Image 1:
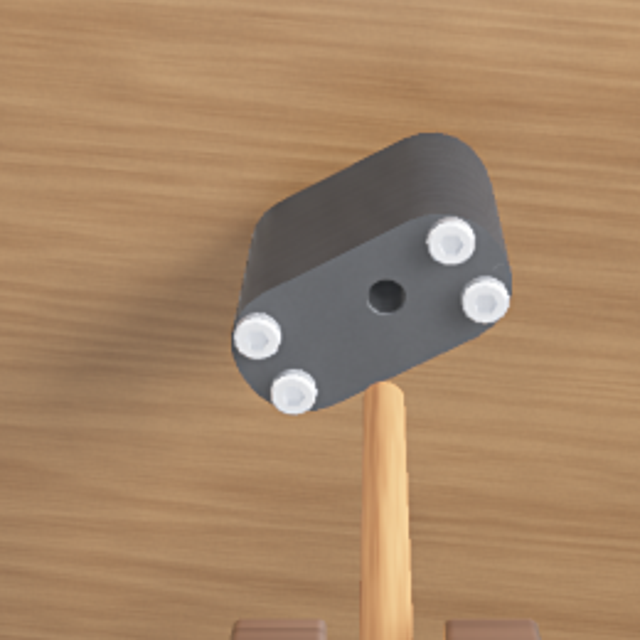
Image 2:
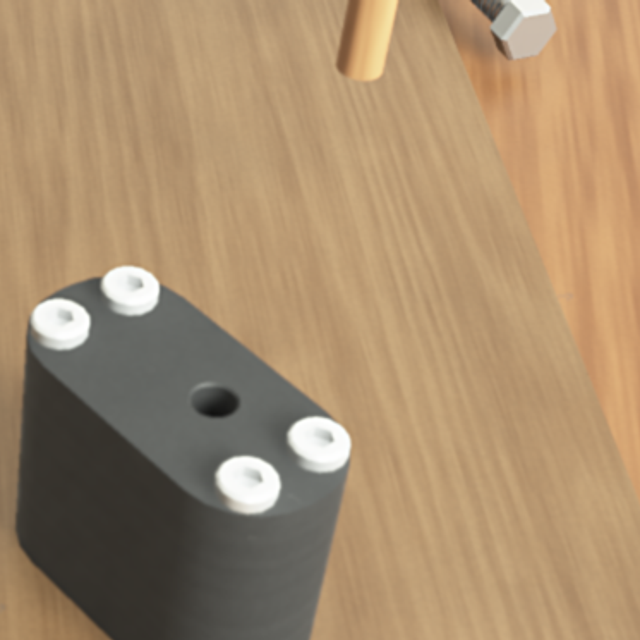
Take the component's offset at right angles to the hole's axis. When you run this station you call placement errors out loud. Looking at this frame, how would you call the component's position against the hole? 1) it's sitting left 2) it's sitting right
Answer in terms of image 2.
2

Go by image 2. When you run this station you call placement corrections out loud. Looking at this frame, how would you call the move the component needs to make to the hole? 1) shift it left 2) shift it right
1

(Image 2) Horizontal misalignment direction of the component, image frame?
right

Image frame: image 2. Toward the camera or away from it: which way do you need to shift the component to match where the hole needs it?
Toward
